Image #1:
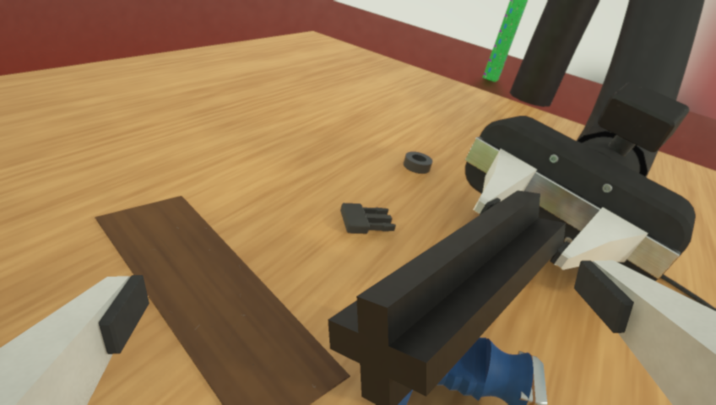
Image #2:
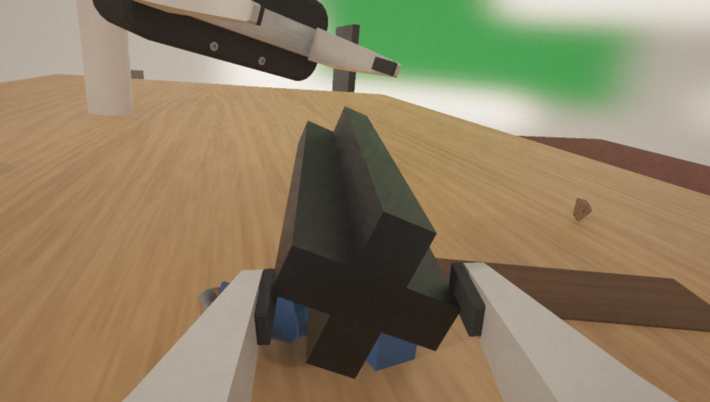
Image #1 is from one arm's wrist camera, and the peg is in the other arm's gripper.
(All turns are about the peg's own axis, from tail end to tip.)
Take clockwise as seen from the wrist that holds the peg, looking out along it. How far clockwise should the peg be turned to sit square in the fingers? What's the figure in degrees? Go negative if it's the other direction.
-25

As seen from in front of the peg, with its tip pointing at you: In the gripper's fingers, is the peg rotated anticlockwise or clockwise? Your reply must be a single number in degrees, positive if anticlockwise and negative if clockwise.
25
